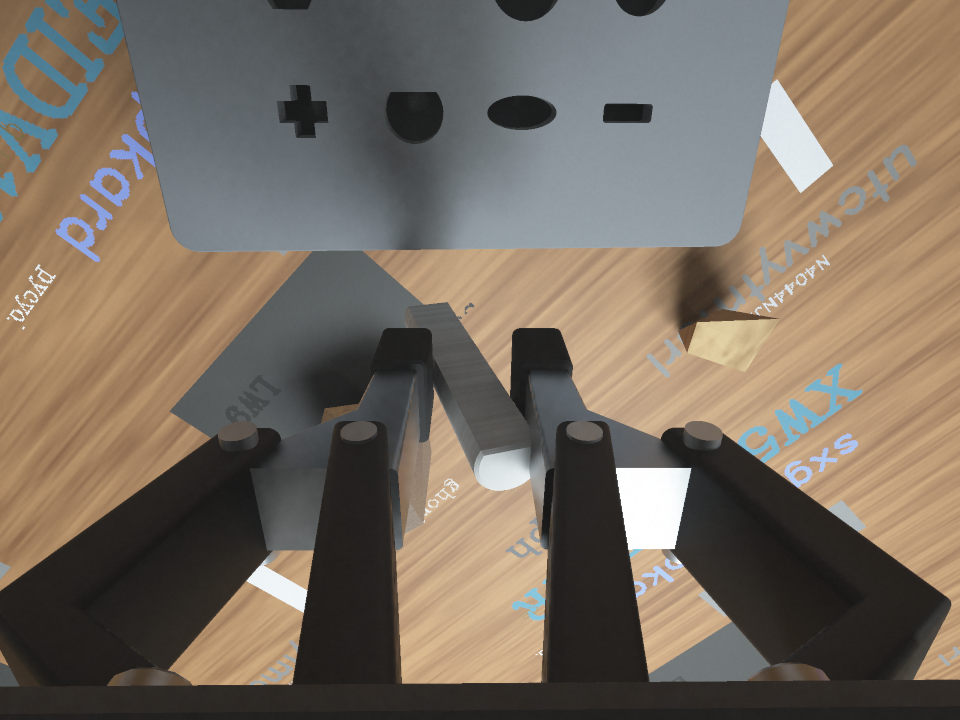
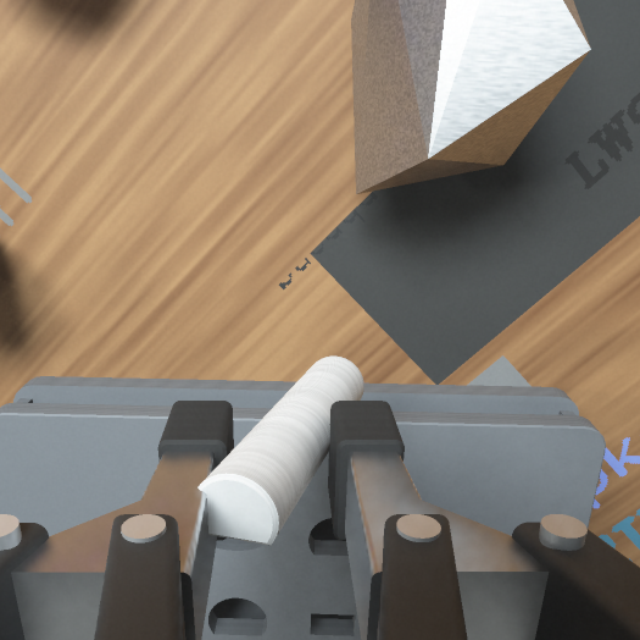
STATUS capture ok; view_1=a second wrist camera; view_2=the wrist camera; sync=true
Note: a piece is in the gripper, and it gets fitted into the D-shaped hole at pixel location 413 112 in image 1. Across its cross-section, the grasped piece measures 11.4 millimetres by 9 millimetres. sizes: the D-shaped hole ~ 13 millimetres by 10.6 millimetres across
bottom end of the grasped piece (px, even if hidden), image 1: (427, 315)
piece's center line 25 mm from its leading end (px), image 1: (456, 367)
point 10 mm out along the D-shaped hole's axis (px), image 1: (411, 115)
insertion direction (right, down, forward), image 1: [-0.07, -0.44, 0.89]
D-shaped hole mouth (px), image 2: (336, 541)
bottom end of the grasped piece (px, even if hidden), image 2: (335, 383)
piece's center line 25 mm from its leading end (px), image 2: (300, 429)
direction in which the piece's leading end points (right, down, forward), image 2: [0.28, -0.36, 0.89]
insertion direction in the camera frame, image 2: [0.04, -0.42, 0.91]
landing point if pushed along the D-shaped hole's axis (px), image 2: (334, 365)
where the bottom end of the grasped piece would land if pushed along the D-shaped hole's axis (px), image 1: (428, 299)
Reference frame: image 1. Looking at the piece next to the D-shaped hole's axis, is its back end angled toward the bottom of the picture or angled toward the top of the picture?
down
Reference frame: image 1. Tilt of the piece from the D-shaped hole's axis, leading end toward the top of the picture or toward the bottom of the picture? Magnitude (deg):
3 degrees up
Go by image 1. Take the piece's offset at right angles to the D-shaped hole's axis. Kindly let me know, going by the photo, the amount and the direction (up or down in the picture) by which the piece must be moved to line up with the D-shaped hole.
Up, 43.6 mm
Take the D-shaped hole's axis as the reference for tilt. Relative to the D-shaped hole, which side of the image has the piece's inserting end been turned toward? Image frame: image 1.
Left
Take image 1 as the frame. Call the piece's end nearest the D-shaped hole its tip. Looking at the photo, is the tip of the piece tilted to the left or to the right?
To the left.
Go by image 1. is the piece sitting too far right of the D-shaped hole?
yes
